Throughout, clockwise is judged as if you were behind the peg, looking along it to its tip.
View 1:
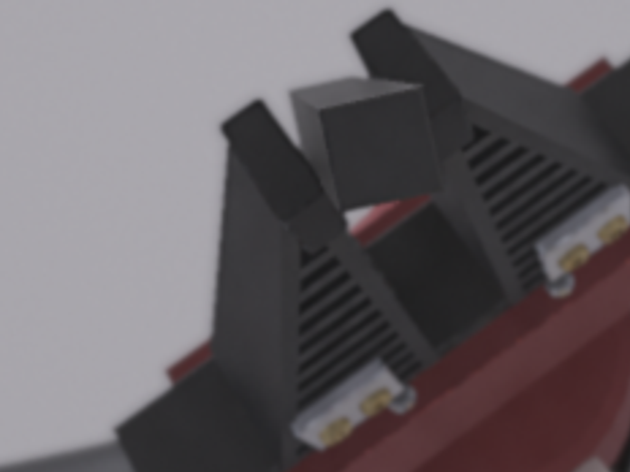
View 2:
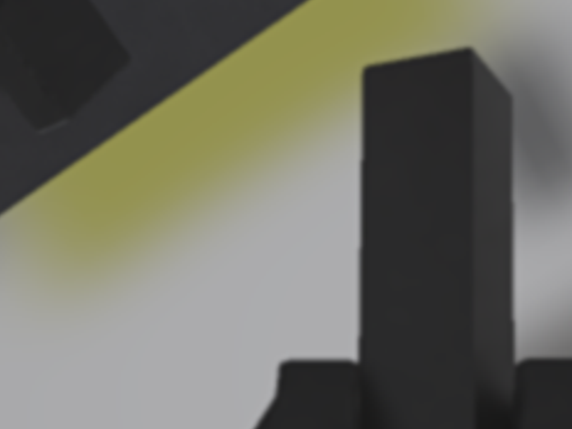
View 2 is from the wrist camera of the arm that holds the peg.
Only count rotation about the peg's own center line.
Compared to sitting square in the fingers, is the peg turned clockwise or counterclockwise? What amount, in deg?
counterclockwise, 23 degrees
